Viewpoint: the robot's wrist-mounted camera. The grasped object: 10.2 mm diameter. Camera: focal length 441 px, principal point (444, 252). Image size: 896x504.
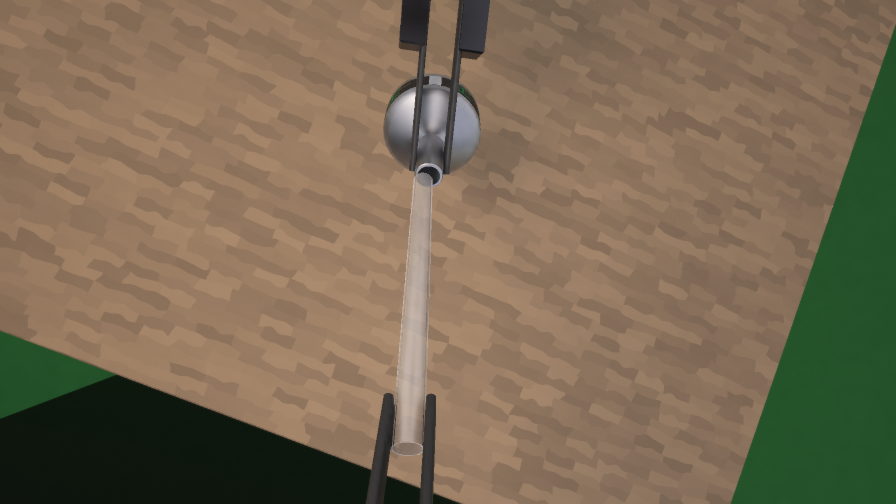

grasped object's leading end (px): (423, 180)
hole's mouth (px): (428, 176)
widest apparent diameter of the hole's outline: 23 px
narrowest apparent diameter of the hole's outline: 19 px
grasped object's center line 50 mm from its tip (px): (419, 243)
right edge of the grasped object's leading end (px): (432, 181)
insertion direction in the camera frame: [0.02, -0.69, 0.72]
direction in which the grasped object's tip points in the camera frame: [0.00, -0.68, 0.73]
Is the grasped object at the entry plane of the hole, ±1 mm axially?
yes
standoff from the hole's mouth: 0.3 mm
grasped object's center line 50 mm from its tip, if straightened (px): (417, 244)
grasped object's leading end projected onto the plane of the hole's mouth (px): (423, 180)
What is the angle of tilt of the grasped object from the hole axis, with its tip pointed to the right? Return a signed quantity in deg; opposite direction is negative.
-1.0
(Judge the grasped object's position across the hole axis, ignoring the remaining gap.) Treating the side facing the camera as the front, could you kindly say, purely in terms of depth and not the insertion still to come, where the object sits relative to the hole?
Behind it
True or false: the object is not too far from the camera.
False
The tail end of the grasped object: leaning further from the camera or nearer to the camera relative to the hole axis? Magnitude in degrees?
nearer, 0.6°
